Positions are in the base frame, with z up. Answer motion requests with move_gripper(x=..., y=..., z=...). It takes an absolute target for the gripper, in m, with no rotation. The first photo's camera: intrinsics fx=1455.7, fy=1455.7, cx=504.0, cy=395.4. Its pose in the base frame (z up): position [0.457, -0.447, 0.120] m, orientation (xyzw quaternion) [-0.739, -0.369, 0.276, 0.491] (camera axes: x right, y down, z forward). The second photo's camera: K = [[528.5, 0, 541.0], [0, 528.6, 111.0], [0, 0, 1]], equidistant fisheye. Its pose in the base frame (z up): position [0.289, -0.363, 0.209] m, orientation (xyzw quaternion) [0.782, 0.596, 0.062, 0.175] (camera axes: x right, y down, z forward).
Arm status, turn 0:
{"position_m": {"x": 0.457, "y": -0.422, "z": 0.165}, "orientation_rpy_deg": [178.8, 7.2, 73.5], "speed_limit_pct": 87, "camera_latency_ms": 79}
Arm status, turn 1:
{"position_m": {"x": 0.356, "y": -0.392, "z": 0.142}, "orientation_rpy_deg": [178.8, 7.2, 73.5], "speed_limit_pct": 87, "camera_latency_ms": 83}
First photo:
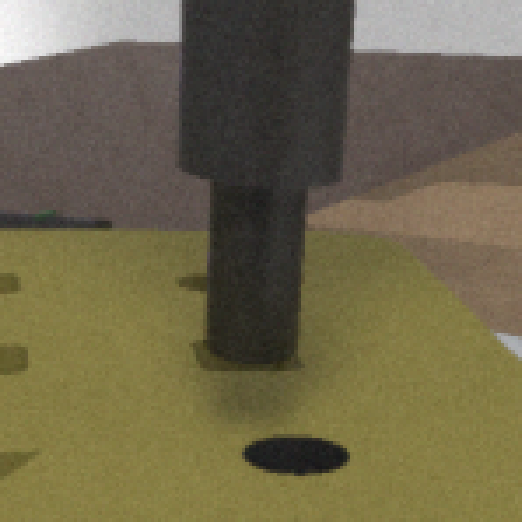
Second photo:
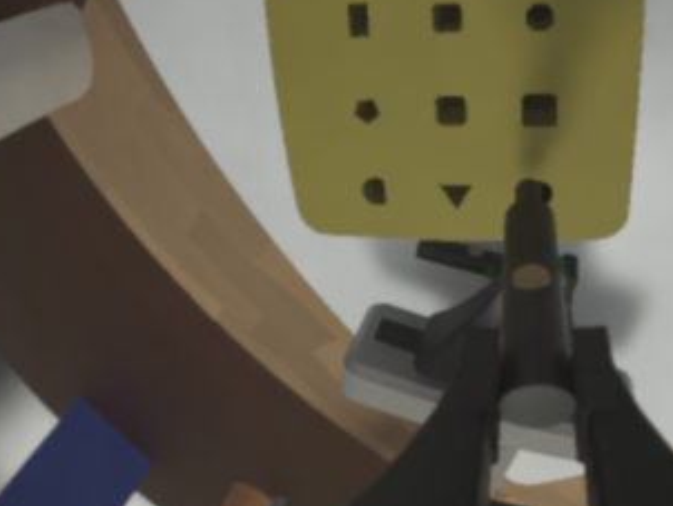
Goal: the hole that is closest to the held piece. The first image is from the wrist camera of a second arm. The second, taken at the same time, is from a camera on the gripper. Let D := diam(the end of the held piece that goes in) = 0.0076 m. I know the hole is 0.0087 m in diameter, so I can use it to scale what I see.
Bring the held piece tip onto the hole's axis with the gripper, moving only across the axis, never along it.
move_gripper(x=0.362, y=-0.391, z=0.142)
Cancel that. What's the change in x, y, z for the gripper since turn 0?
{"x": -0.101, "y": 0.030, "z": -0.023}
